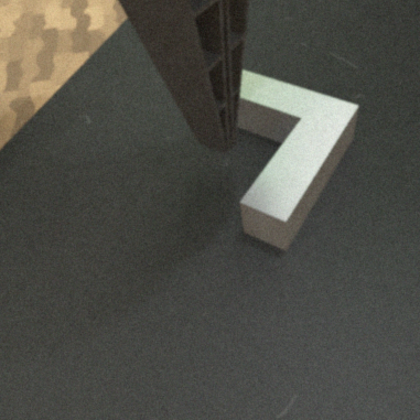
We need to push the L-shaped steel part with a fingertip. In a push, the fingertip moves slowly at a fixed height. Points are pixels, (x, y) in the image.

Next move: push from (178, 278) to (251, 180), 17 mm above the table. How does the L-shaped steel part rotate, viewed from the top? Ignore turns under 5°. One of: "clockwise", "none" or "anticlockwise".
none
